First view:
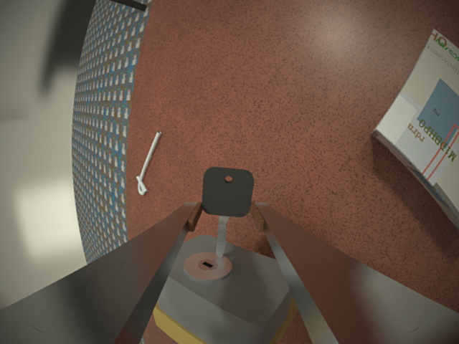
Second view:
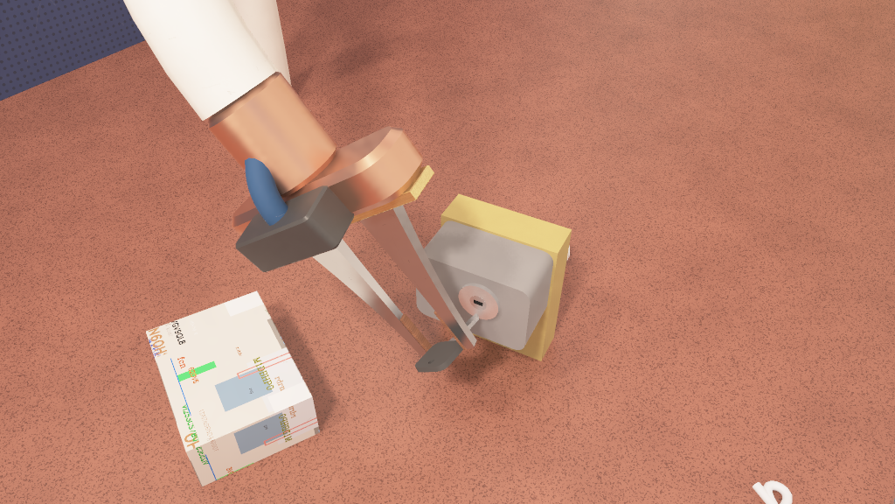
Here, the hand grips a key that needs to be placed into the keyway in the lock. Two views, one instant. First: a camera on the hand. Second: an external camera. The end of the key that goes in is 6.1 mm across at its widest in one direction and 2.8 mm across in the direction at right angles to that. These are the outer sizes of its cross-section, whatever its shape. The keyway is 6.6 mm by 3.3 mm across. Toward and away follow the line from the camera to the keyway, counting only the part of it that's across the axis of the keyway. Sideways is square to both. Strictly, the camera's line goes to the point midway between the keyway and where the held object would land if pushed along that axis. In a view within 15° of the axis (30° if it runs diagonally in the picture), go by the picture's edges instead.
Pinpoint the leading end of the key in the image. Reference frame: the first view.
[220, 256]

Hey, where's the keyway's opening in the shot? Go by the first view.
[207, 264]

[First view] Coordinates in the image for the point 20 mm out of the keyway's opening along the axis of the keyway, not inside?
[208, 235]

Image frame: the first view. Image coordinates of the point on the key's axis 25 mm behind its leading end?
[223, 223]

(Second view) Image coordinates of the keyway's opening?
[478, 302]

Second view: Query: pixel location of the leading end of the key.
[477, 315]

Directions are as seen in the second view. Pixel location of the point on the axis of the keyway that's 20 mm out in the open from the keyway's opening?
[464, 323]

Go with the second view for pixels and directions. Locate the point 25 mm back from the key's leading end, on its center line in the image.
[456, 337]

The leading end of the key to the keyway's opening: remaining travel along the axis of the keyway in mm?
0 mm

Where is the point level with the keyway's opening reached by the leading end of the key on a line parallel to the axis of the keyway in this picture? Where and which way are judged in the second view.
[477, 315]

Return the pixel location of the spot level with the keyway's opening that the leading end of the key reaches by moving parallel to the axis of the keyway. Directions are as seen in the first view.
[220, 256]

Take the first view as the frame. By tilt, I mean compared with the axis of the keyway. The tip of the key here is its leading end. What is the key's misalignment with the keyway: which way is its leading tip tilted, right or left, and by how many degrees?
Left, 3 degrees

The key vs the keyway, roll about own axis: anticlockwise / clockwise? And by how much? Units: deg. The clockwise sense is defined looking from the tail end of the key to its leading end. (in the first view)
36° anticlockwise

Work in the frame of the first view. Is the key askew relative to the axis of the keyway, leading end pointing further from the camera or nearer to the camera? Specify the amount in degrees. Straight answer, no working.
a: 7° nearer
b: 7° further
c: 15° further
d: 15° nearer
b

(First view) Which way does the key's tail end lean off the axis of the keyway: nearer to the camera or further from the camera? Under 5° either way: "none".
Nearer

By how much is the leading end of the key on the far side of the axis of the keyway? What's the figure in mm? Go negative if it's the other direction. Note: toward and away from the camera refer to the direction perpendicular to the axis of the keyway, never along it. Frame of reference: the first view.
+9
